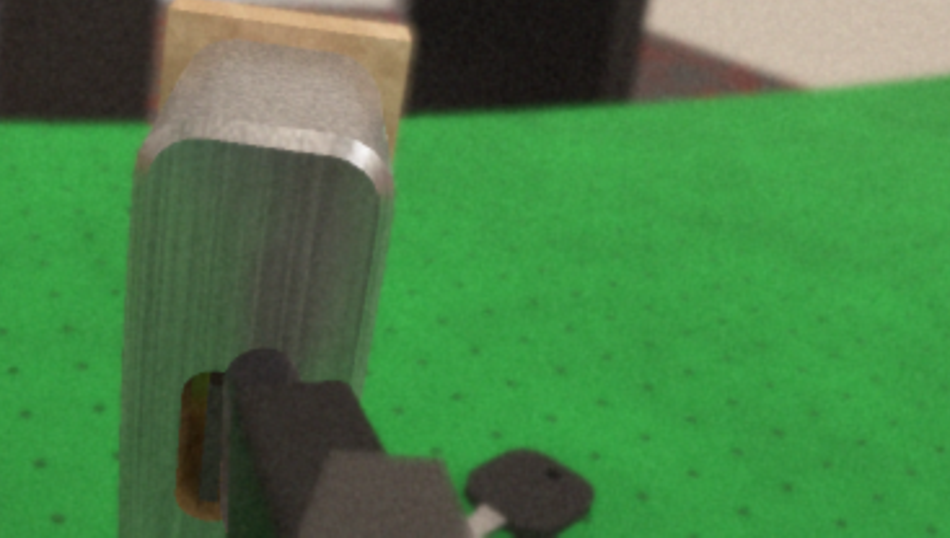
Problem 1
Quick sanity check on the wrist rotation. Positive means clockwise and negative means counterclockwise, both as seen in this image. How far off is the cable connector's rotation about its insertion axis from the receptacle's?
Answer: -3°
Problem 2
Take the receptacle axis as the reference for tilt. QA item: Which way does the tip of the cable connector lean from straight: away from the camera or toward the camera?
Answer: The tip leans 6° away from the camera.
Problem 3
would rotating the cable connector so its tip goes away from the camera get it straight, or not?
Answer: no
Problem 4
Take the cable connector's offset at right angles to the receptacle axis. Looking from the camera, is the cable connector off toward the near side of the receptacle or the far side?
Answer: Near side
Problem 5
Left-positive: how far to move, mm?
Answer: 4 mm
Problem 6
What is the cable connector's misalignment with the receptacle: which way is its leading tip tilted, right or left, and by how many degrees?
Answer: Left, 13 degrees
